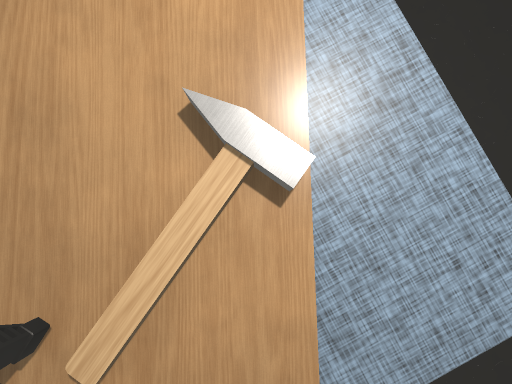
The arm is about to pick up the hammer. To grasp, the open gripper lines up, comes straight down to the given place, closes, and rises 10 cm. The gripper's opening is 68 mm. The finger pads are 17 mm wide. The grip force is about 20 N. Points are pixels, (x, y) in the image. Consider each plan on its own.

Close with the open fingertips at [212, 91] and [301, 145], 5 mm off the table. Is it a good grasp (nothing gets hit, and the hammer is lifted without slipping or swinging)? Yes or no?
No

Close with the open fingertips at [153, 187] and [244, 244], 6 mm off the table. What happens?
It's held firmly, and lifts cleanly.

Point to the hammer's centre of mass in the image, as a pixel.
[245, 155]

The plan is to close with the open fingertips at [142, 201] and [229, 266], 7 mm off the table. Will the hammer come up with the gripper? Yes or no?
Yes
